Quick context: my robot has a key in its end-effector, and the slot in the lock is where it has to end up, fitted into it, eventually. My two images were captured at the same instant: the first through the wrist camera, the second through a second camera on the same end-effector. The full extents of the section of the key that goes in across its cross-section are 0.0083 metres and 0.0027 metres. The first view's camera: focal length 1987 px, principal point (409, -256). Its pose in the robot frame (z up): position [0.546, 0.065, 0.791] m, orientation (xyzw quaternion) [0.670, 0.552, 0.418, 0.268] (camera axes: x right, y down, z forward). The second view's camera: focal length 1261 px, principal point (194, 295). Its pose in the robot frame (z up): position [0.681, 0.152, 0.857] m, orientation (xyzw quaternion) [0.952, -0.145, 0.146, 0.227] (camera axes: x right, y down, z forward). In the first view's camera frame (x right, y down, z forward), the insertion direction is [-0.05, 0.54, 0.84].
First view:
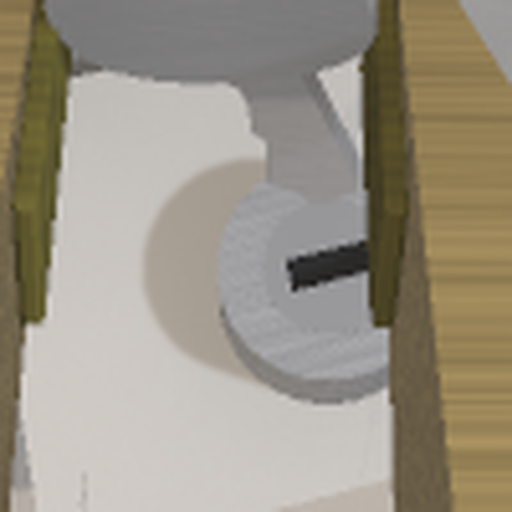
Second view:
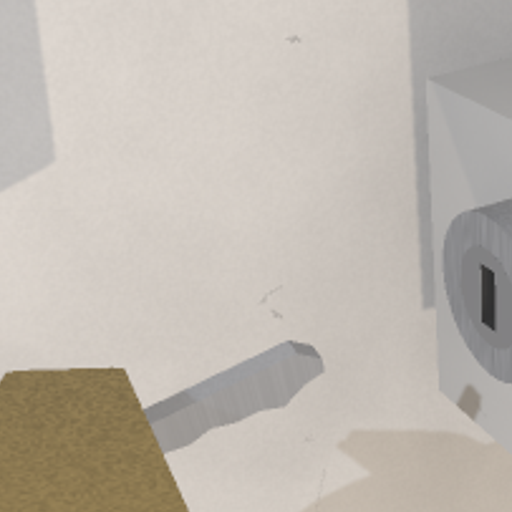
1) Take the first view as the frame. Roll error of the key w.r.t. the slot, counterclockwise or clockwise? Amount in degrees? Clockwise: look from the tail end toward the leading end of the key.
Clockwise, 14°

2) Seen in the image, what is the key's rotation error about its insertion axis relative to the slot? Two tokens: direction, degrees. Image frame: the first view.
clockwise 14

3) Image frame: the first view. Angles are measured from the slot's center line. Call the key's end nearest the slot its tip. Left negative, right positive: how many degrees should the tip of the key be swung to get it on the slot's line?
-11°

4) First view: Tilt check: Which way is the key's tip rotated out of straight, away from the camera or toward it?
The tip is rotated 2° away from the camera.

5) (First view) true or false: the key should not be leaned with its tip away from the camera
true
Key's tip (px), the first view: (323, 187)
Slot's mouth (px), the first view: (330, 265)
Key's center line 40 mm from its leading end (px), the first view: (227, 22)
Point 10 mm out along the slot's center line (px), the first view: (331, 234)
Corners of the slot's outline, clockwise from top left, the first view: (285, 260), (367, 239), (376, 270), (292, 291)
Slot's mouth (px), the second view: (488, 297)
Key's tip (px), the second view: (318, 358)
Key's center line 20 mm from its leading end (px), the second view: (177, 426)
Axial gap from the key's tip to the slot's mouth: 25.1 mm
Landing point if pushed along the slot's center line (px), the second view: (490, 306)
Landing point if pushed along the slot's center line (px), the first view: (320, 270)
